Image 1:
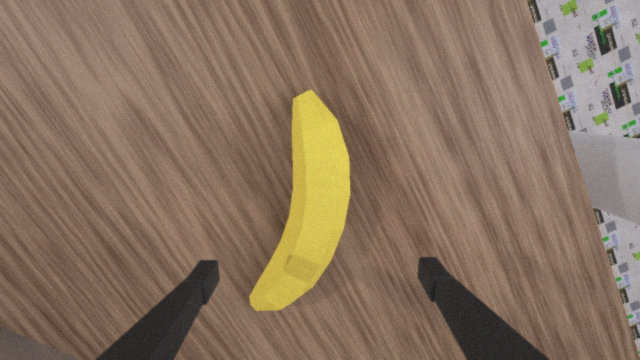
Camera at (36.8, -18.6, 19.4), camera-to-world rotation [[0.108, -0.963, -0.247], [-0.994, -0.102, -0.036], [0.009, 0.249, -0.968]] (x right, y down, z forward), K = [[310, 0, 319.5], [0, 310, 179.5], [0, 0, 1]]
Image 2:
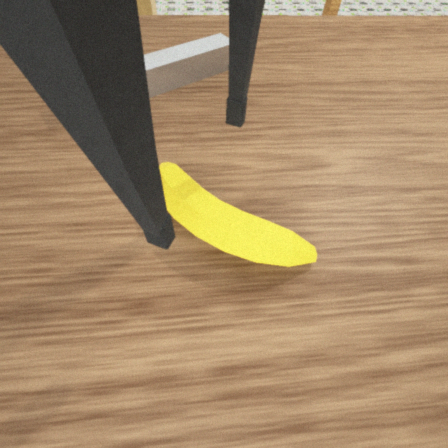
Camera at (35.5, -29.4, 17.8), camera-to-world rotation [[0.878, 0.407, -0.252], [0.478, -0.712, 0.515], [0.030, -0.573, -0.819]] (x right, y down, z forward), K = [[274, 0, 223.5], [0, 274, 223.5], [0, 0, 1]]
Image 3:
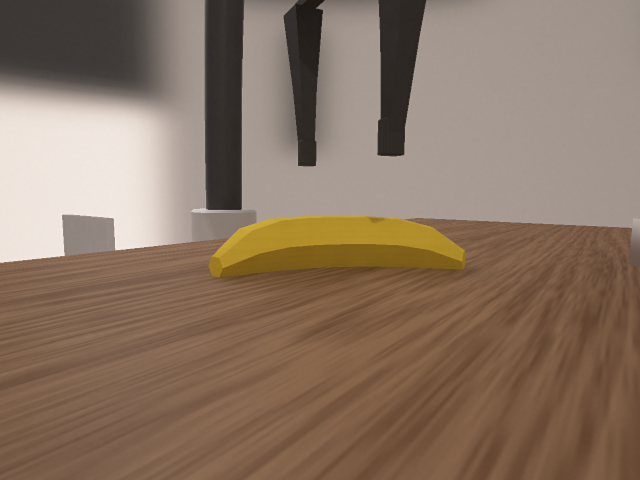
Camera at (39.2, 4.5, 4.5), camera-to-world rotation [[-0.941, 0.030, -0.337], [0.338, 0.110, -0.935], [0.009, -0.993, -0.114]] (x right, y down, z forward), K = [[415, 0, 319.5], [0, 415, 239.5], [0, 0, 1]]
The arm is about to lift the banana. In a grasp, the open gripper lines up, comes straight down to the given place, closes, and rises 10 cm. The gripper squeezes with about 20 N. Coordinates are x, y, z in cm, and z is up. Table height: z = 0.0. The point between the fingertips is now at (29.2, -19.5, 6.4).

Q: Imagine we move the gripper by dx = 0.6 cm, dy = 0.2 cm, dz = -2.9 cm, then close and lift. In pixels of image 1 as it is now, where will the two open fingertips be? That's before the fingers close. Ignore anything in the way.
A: (232, 232) and (400, 231)

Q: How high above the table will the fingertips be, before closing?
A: 3.5 cm

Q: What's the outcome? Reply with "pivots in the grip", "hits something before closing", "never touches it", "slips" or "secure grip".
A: never touches it
